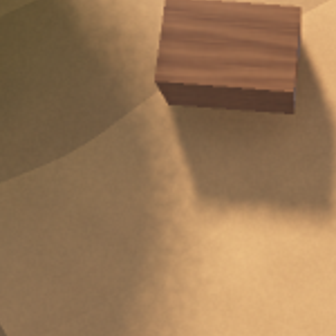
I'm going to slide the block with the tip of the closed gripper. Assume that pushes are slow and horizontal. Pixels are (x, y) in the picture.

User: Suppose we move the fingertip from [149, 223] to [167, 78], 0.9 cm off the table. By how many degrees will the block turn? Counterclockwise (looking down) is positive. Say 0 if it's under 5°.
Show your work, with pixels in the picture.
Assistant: In the picture, it goes mostly up.
The center of mass is at [232, 57].
The push's line passes left of the center of mass.
Pushing up, left of the center of mass, turns it clockwise.
Answer: -39
